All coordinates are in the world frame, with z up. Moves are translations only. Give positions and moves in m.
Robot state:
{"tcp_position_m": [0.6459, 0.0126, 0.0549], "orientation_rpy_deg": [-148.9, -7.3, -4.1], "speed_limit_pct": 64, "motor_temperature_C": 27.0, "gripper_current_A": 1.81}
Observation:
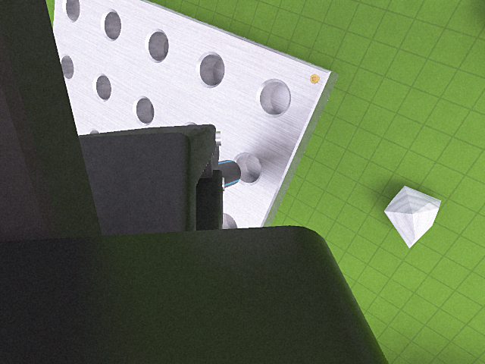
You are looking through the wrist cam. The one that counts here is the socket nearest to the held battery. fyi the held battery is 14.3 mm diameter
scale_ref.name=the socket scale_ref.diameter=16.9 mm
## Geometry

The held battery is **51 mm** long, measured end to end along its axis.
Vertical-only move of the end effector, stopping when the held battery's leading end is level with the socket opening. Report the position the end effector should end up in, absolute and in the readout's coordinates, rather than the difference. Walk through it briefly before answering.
Now at [0.6459, 0.0126, 0.0549]
Move by [0.0000, 0.0000, -0.0119]
x: 0.6459 + 0.0000 = 0.6459
y: 0.0126 + 0.0000 = 0.0126
z: 0.0549 - 0.0119 = 0.0430
Final answer: [0.6459, 0.0126, 0.0430]
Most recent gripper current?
1.81 A
